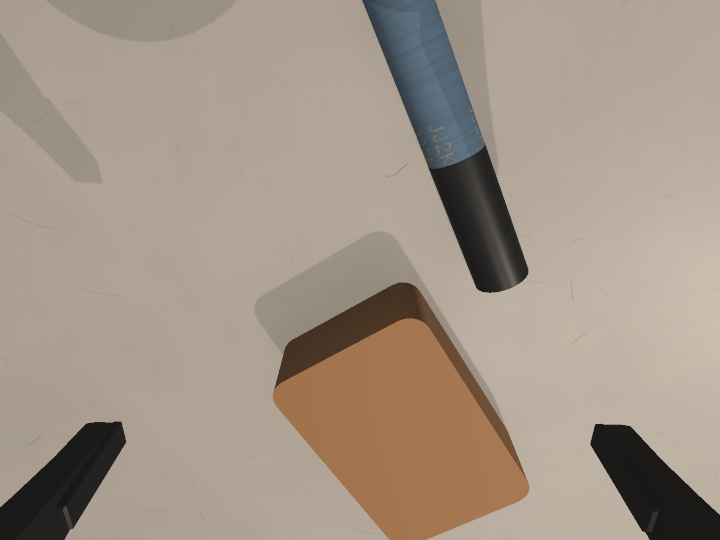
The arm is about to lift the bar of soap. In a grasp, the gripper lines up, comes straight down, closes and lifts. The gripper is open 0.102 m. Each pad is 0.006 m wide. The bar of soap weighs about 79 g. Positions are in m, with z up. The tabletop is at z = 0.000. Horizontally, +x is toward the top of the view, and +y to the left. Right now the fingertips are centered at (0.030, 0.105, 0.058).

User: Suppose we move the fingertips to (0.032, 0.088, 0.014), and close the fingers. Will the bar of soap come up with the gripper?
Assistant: No

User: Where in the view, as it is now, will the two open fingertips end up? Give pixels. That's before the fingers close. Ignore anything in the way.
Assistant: (243, 318) and (583, 320)
